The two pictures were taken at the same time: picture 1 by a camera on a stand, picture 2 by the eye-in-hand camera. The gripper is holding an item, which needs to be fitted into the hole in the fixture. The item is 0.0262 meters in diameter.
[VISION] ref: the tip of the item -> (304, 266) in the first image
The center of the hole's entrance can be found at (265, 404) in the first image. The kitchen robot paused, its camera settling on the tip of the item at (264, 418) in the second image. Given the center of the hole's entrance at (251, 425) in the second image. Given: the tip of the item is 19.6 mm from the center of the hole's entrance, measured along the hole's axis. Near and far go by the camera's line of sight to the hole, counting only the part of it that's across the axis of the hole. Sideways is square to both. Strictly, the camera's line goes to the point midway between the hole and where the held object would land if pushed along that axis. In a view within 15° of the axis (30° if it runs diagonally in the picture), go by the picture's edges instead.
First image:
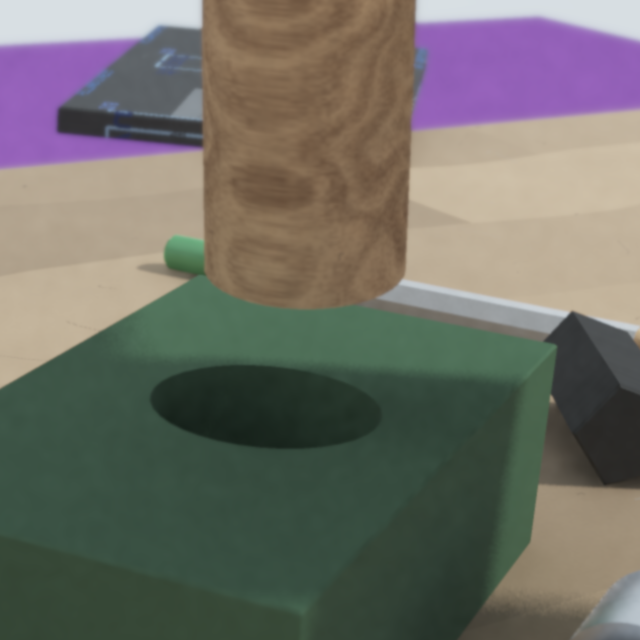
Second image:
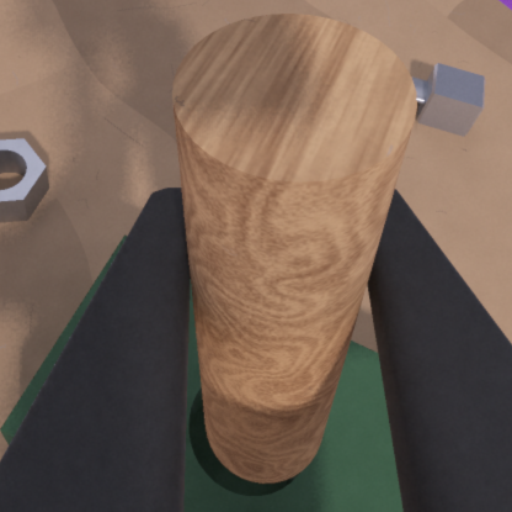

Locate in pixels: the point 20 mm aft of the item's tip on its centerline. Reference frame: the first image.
(306, 119)
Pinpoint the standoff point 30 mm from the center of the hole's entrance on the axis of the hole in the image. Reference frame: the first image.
(283, 186)
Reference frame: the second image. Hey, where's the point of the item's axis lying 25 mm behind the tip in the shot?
(268, 372)
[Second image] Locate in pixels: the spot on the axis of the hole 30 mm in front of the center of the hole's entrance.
(272, 387)
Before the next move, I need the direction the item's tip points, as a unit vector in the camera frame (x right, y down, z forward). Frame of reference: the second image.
[0.01, 0.67, 0.74]
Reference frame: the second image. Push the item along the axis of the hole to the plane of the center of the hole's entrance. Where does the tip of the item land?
(251, 441)
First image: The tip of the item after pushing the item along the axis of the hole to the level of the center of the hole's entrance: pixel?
(292, 406)
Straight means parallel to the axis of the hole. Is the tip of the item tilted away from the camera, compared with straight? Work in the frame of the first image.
Yes
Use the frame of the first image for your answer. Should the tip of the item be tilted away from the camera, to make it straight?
No
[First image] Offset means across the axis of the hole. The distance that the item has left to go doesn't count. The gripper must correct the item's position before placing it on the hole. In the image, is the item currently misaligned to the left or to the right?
To the right
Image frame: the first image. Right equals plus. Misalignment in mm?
3.5 mm
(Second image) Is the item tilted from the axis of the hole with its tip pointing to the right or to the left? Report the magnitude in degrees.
9° right
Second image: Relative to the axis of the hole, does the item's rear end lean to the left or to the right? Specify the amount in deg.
9° left
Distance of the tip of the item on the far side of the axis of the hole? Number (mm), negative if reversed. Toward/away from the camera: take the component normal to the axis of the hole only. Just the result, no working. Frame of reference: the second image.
-3.1
